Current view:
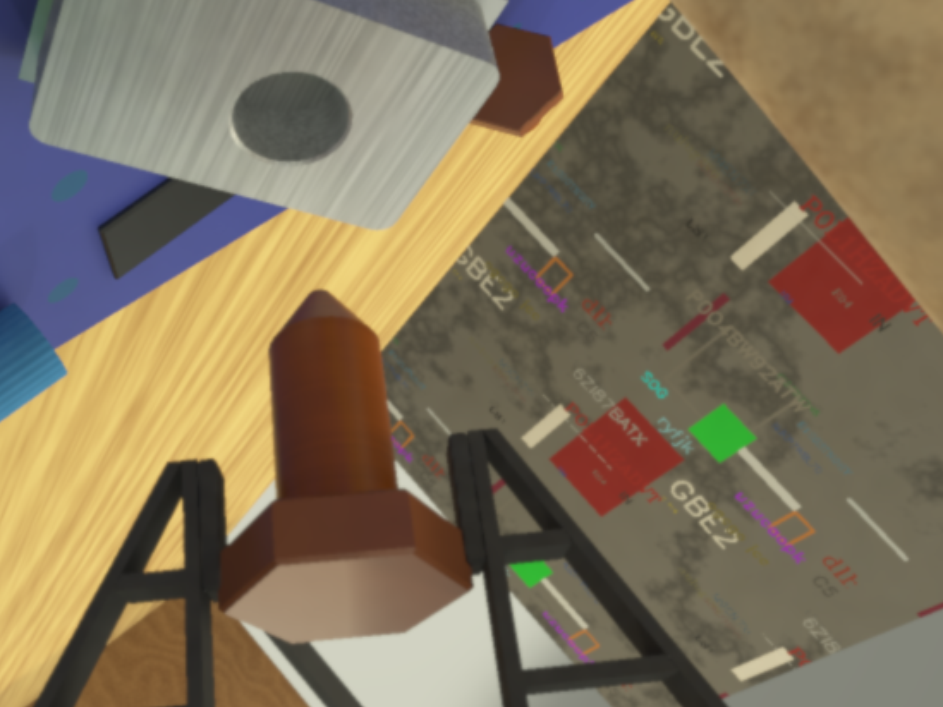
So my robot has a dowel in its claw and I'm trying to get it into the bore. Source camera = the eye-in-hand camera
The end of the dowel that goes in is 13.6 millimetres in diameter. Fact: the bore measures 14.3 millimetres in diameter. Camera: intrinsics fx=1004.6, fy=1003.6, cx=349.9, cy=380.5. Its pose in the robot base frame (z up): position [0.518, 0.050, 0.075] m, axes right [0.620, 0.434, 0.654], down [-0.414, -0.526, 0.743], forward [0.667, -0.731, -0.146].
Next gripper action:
Move the dowel 0.002 m to the left and 0.014 m toward the viewer. Then push it straight in.
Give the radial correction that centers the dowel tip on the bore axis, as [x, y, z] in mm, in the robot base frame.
[-6.1, 12.1, -5.3]
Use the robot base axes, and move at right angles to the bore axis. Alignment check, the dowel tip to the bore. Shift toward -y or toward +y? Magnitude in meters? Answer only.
+y, 0.012 m
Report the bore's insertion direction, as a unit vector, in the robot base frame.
[0.65, 0.00, -0.76]
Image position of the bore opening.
(290, 121)
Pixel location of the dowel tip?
(319, 297)
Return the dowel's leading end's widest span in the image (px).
25 px
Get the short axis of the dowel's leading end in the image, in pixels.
15 px
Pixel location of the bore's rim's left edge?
(232, 125)
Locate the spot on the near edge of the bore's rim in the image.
(286, 74)
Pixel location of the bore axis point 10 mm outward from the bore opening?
(295, 180)
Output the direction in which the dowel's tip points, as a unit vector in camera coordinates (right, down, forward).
[-0.09, -0.83, 0.55]
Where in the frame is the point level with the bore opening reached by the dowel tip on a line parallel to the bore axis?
(310, 202)
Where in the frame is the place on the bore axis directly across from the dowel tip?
(298, 219)
